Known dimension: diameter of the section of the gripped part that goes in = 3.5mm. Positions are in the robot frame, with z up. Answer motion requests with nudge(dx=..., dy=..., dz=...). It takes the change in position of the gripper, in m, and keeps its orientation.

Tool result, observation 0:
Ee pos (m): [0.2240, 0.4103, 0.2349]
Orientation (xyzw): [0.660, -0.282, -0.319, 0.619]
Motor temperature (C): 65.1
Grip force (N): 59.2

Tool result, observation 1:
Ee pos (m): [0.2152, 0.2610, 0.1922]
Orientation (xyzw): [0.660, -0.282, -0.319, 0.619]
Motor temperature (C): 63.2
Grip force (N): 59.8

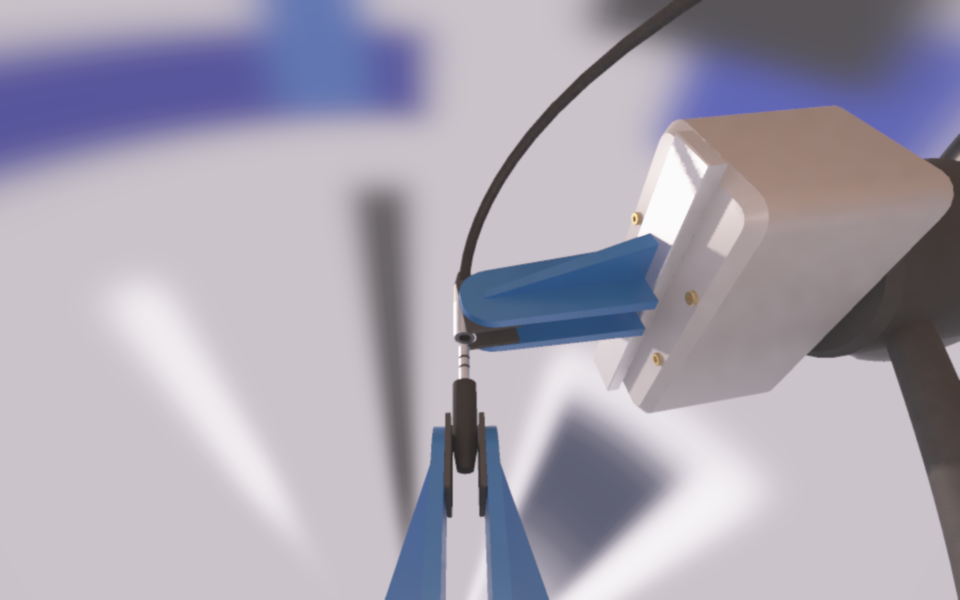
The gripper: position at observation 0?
[0.2240, 0.4103, 0.2349]

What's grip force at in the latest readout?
59.8 N

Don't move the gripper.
nudge(dx=0.0000, dy=0.0000, dz=0.0000)
